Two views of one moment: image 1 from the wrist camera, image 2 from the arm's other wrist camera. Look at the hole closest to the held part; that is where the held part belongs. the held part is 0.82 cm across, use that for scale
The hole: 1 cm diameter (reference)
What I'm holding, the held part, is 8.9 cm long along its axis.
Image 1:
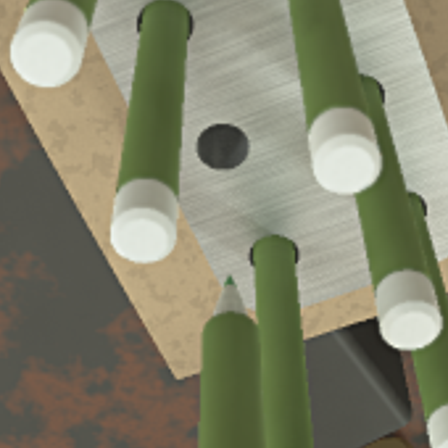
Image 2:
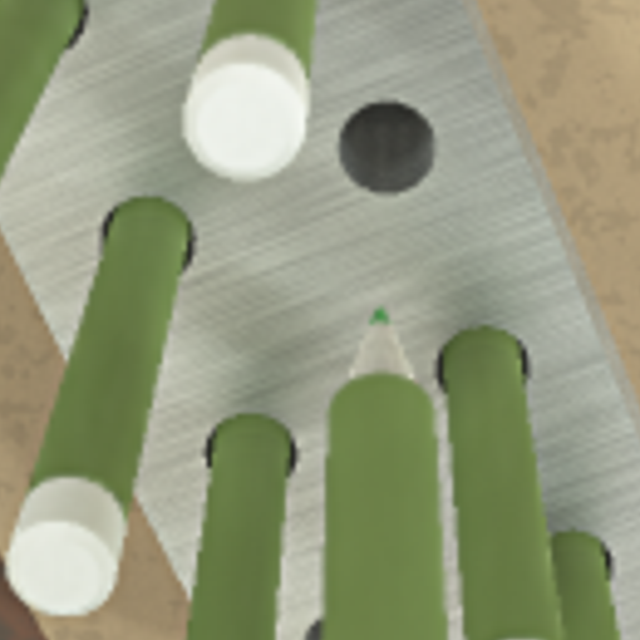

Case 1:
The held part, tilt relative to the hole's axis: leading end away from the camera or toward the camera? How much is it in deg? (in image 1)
away, 6 degrees
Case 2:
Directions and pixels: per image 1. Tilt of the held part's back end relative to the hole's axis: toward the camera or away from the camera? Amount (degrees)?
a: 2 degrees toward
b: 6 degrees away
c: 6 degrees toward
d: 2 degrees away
c
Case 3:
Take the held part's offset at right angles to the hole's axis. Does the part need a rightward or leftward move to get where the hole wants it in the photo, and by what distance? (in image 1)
Leftward, 0.9 mm
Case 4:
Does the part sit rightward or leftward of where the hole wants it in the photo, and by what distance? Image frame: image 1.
Rightward, 0.9 mm
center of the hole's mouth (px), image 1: (222, 147)
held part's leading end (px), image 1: (229, 278)
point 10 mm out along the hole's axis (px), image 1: (223, 174)
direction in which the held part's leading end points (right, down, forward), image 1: [-0.01, -0.45, 0.89]
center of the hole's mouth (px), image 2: (387, 147)
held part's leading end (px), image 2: (379, 310)
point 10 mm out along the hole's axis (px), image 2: (387, 181)
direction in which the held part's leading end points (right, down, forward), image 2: [-0.01, -0.45, 0.89]
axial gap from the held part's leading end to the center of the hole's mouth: 41.0 mm
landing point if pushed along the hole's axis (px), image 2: (378, 147)
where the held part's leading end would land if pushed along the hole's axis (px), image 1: (227, 147)
